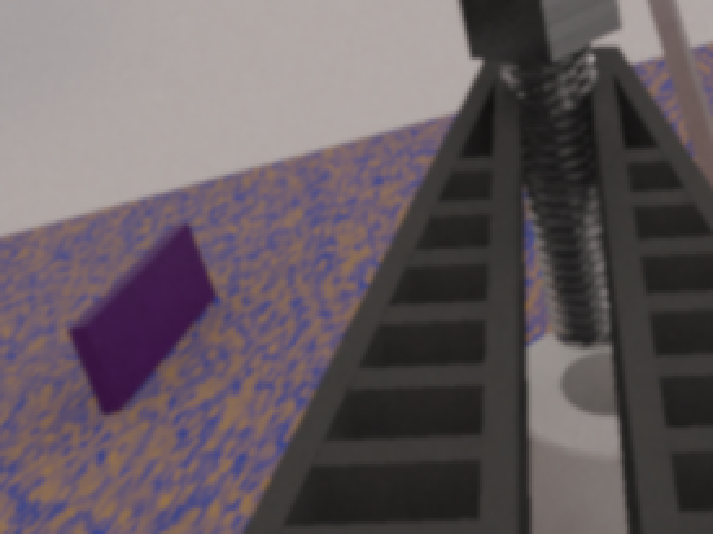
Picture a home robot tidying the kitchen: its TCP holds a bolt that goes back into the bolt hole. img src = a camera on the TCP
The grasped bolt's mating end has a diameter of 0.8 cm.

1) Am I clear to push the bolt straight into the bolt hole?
Not yet. Swing the bolt's rear end 6° to the right and 2° nearer to the camera, pivoting on its tip. Move the bolt 1.1 mm to the right and 1.2 mm nearer to the camera. Then push it straight in.
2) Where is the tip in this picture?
[594, 325]
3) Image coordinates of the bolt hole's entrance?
[608, 382]
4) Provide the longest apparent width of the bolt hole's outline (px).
98 px
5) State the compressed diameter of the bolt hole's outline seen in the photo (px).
65 px
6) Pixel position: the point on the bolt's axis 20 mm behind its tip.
[560, 136]
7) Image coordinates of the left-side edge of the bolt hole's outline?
[560, 384]
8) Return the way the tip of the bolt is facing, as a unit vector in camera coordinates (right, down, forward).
[0.19, 0.88, 0.44]
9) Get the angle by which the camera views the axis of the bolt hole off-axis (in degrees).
49°
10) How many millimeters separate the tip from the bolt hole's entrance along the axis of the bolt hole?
5.9 mm
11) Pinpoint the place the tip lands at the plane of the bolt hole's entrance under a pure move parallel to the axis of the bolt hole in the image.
[596, 374]
